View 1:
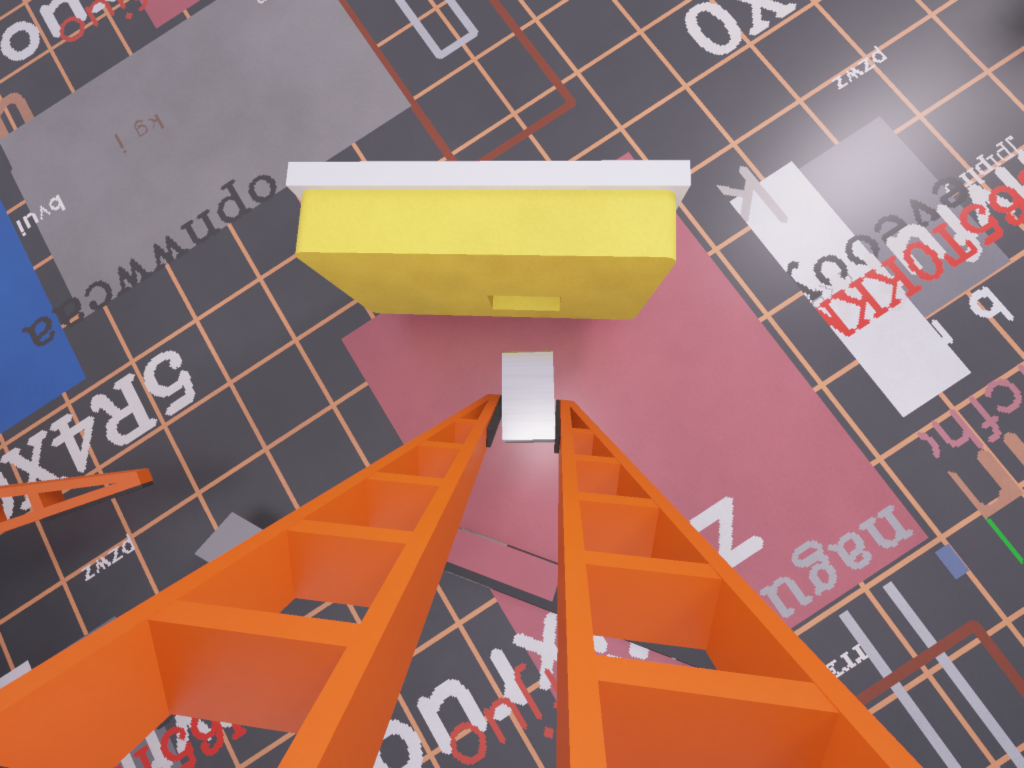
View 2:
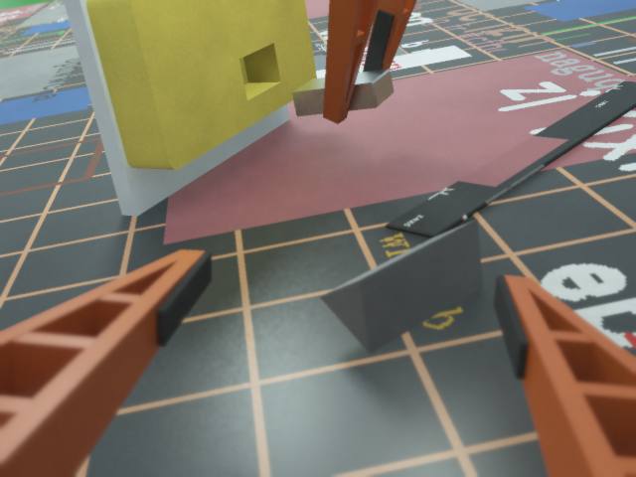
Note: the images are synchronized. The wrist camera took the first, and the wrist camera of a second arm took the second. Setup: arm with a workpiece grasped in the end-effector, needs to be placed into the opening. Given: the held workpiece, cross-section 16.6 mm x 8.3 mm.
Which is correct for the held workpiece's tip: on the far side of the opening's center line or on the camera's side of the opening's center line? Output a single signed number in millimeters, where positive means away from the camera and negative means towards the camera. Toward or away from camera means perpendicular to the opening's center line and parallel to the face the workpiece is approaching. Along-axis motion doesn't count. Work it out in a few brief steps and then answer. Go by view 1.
View 1: tip at (527, 354), opening at (524, 303)
View 2: tip at (303, 97), opening at (261, 71)
Let g be the gap along the axis, d the offset away from view 1's camera, and s the offset to the right in view 1
s ≈ 1.7 mm
In view 1 it looks 16.6 mm out along the axis: 0.95 g + 0.3 d = 16.6
In view 2 it looks 9.3 mm across the axis (down is positive): 0.98 d - 0.19 s = 9.3
Solving: g = 14.4 mm, d = 9.8 mm
So: 9.8

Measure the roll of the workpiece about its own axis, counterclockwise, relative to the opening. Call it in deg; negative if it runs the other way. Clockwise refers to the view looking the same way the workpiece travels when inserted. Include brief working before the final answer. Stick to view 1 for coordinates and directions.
Across its tip, its midline runs from (504, 354) to (550, 353)
Matched to the opening, that would run from (504, 354) to (550, 353)
So it's rolled about 0°
So: 0

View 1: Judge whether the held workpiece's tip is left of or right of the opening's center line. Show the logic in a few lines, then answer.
Tip at (527, 354), opening at (524, 303)
Gap along the axis ≈ 14.4 mm
Pushed straight in, it lands at (529, 312)
Its miss has a component of 5.1 px right
Scale that way ≈ 3.05 px/mm
Offset = 5.1 / 3.05 = 1.7 mm
So: Right

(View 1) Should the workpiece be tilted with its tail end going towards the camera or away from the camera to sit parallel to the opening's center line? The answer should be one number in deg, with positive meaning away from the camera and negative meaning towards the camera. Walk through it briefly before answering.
If it were straight, the workpiece would be seen about 79° from end-on
It's seen about 74° from end-on
Its tail end leans 79 - 74 = 5° towards the camera, so its tip points away from the camera
So: 5

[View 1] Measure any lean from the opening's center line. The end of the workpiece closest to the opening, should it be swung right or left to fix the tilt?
It should be swung right.

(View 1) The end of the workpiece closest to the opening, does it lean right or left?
It leans left.
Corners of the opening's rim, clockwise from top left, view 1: (487, 295), (560, 297), (559, 310), (492, 309)
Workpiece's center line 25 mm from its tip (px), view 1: (529, 428)
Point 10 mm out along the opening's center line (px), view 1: (523, 334)
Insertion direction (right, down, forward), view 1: [0.05, -0.99, 0.12]
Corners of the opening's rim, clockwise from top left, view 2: (239, 58), (274, 42), (280, 82), (247, 100)
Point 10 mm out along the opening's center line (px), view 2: (286, 70)
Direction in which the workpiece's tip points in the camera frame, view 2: [-0.89, 0.03, 0.46]
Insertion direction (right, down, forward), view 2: [-0.87, -0.07, 0.48]
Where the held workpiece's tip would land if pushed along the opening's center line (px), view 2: (267, 98)

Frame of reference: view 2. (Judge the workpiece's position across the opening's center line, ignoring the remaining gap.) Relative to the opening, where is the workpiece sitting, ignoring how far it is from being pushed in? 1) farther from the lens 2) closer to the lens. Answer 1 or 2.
1

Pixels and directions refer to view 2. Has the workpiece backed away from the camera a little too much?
Yes
